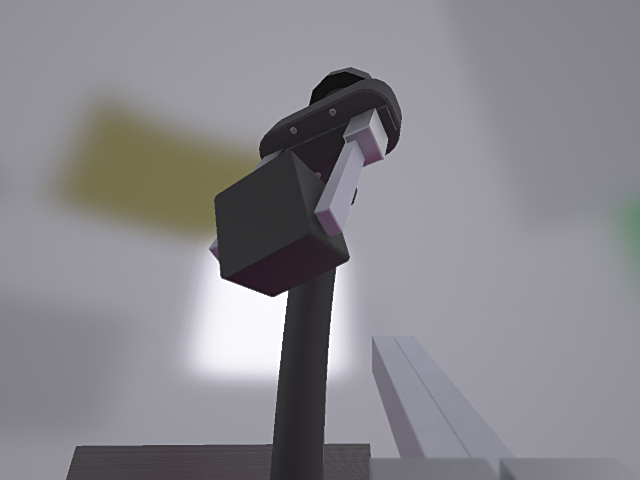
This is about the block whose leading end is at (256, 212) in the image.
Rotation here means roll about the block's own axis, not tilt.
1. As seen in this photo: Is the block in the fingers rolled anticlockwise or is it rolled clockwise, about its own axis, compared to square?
anticlockwise
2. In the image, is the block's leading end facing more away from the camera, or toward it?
toward
